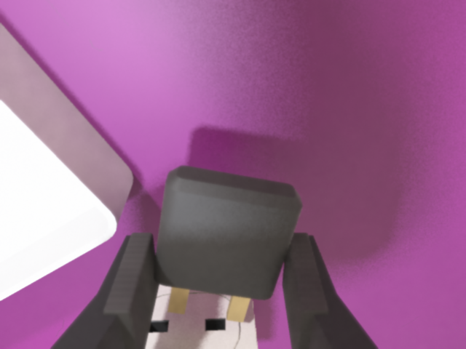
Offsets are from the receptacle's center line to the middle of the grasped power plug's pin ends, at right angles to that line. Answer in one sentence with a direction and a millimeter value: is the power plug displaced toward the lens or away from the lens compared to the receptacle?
It is displaced 1.9 mm toward the lens.
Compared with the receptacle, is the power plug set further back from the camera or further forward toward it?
Further forward
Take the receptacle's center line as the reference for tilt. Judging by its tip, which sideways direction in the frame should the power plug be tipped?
Right
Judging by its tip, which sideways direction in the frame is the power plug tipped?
Left
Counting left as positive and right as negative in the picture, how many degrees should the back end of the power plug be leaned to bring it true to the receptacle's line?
12°
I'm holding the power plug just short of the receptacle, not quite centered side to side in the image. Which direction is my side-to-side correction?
Leftward.
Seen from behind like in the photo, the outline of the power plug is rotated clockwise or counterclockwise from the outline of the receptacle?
clockwise
